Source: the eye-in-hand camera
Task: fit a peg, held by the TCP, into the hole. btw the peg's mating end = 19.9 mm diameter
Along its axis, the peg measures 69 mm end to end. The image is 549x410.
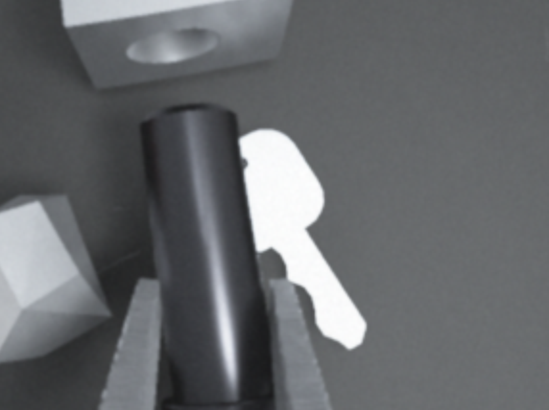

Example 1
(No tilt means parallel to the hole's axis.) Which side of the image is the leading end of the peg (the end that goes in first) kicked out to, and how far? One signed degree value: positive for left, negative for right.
-4°
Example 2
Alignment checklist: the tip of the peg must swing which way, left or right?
left
